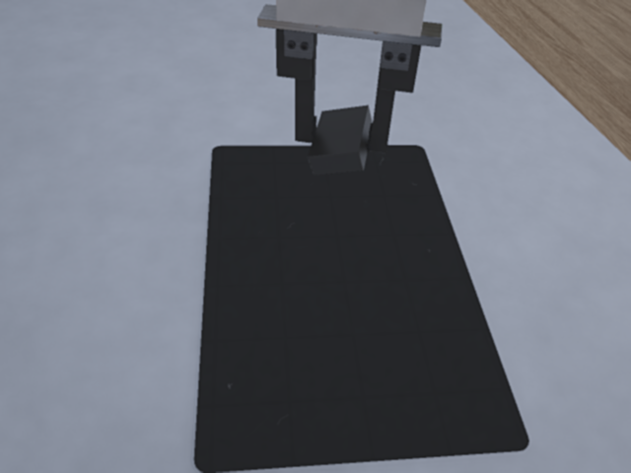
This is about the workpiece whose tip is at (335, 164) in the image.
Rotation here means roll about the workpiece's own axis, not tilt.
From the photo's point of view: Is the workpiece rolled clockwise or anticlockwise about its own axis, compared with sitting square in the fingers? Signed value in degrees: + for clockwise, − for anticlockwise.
-17

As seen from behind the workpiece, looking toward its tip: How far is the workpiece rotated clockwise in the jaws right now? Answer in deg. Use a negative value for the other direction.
17

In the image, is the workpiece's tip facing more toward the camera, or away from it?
Toward

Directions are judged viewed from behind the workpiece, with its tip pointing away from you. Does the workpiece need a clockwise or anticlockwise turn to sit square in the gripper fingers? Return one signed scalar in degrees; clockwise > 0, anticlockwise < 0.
-17
